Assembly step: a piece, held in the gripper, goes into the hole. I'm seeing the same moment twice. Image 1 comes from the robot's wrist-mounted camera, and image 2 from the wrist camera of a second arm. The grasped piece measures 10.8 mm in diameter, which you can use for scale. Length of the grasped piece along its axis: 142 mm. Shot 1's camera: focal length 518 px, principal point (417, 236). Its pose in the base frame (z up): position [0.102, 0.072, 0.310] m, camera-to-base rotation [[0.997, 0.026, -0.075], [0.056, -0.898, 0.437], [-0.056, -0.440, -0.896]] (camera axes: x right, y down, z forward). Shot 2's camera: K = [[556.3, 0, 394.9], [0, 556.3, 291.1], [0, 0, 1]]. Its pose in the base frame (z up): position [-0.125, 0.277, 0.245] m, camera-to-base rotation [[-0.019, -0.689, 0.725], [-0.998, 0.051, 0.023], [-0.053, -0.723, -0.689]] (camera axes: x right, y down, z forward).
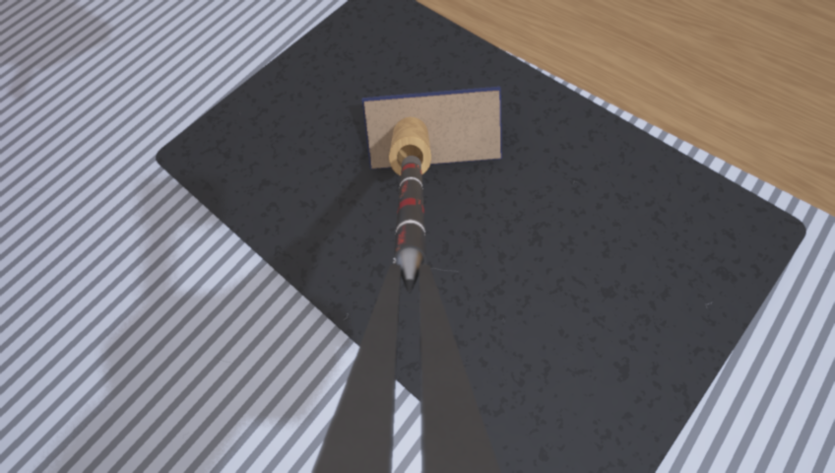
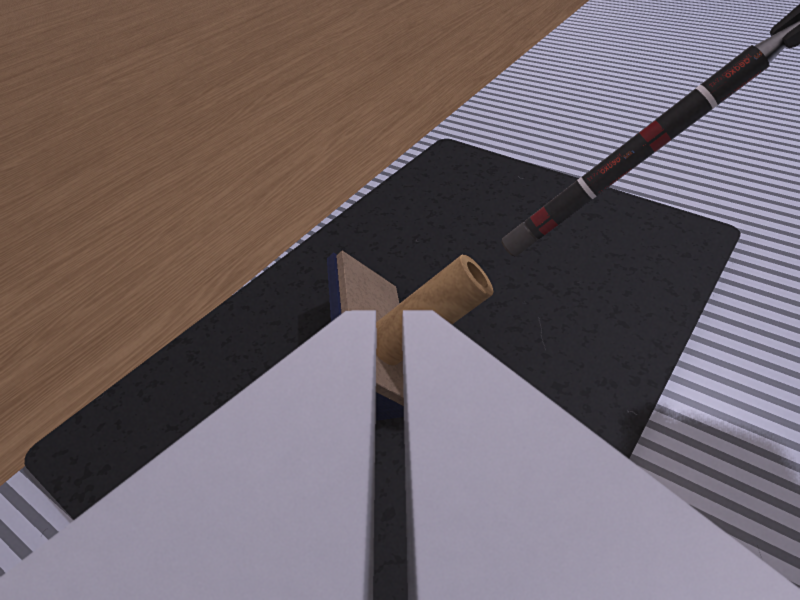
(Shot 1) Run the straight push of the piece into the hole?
Yes. It's lined up and straight, so guide it straight in.
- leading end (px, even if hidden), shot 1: (411, 165)
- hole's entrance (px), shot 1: (410, 157)
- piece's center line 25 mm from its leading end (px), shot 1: (411, 178)
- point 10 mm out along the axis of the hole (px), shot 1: (410, 162)
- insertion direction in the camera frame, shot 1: [-0.01, -0.39, 0.92]
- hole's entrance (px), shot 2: (477, 274)
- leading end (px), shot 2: (507, 248)
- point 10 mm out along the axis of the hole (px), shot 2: (493, 262)
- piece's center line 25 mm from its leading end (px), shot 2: (551, 215)
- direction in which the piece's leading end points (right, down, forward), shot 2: [-0.71, 0.57, 0.41]
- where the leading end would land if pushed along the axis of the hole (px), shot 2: (476, 272)
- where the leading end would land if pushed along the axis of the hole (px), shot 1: (411, 156)
